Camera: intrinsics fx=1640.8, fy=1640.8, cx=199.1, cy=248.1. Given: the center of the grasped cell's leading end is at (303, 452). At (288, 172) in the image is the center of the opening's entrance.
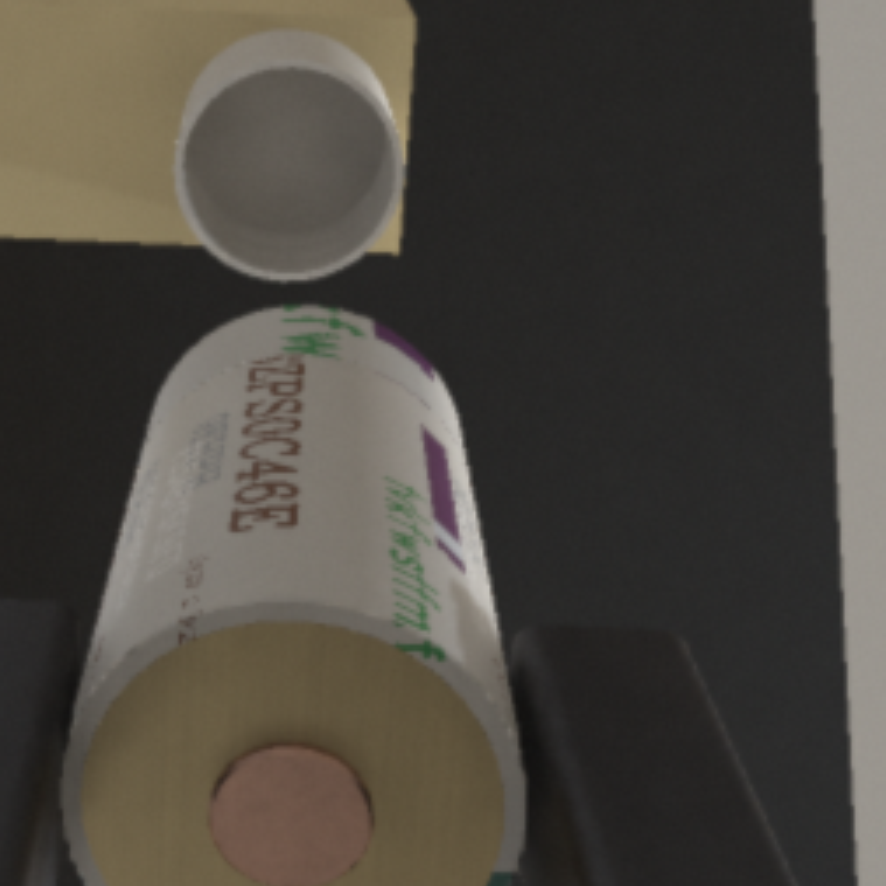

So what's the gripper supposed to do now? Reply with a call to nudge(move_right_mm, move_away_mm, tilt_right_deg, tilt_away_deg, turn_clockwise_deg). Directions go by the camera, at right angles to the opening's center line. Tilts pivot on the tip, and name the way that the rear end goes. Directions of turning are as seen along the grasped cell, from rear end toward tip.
nudge(0.1, -6.1, 2, 1, 0)
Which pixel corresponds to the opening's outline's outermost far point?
(294, 273)
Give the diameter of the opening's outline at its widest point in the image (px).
213 px
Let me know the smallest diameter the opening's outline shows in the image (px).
205 px
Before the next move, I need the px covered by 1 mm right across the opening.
6.4
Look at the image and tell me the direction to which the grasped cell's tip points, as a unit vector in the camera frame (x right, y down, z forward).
[0.08, -0.29, 0.95]
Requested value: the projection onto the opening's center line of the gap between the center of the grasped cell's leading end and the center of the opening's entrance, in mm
90.5 mm
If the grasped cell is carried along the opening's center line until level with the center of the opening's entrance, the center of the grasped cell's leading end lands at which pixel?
(289, 209)
